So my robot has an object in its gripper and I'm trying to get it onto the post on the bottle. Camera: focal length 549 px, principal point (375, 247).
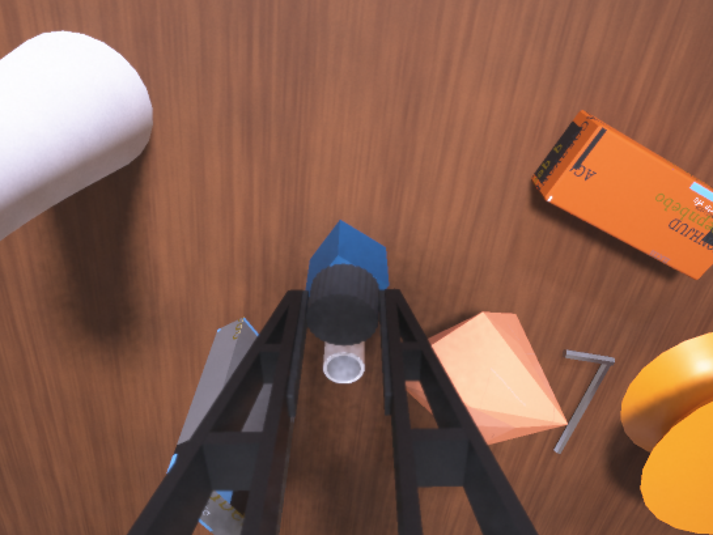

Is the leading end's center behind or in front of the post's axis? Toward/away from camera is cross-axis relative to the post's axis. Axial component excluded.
in front

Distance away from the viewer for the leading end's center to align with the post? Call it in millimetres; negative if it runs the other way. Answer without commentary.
32.4

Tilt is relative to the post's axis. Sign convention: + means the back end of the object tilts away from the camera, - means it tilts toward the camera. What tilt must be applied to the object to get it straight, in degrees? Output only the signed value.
-8

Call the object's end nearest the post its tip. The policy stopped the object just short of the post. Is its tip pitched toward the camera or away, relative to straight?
Its tip is pitched toward the camera.

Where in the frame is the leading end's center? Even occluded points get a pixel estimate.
(345, 290)

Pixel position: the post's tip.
(343, 368)

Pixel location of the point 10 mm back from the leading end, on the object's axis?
(342, 313)

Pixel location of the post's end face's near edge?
(344, 352)

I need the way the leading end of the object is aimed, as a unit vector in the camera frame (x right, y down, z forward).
[0.04, -0.61, 0.80]

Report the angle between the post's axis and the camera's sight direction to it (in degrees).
42°

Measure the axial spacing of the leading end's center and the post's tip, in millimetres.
1.6 mm

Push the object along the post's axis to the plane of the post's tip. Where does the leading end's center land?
(345, 287)

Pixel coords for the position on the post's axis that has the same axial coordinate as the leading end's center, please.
(343, 372)

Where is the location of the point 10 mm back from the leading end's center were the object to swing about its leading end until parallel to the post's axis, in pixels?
(344, 310)
